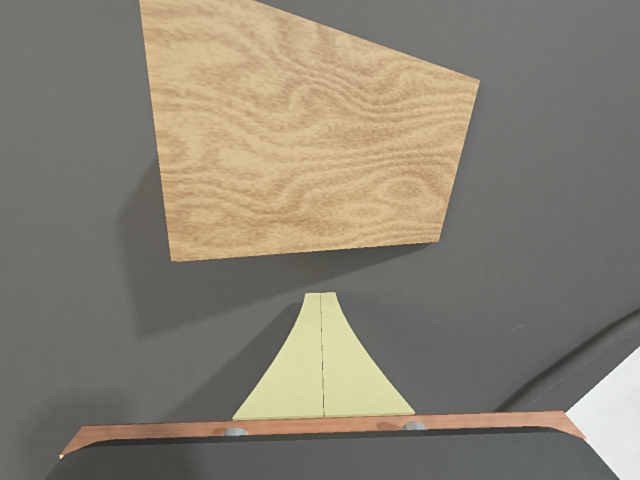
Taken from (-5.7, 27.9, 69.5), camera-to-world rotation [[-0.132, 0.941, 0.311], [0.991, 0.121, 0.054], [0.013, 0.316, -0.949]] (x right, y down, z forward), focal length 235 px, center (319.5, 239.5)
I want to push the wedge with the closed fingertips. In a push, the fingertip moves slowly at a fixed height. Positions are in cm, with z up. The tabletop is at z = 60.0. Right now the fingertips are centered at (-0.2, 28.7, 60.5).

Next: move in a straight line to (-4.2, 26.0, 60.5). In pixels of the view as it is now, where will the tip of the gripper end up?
(263, 197)

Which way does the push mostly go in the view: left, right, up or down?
up

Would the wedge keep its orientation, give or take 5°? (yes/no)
no

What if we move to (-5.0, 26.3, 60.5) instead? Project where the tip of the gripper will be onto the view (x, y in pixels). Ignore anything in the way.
(273, 177)
